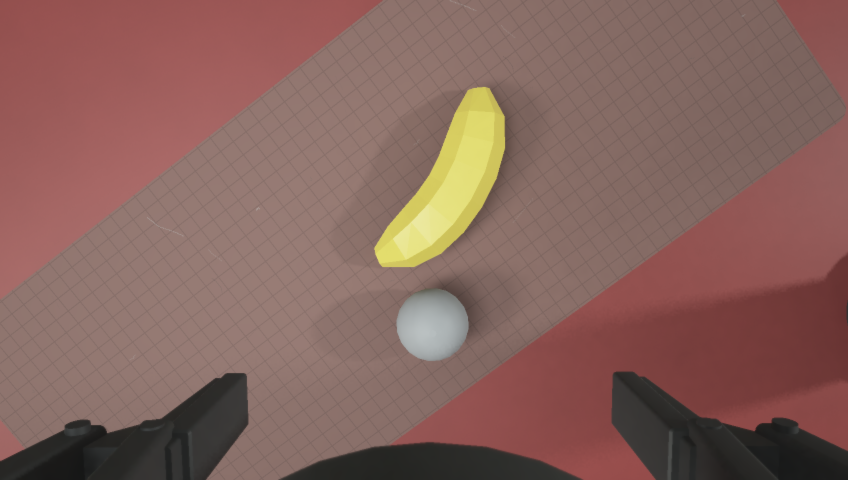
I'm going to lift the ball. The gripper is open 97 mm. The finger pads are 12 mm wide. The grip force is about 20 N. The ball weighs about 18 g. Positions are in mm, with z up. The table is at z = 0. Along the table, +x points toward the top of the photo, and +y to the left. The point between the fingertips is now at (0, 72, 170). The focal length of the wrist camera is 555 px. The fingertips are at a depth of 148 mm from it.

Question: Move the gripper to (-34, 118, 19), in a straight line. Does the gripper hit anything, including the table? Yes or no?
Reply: Yes

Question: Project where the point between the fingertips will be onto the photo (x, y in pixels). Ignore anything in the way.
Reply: (345, 354)
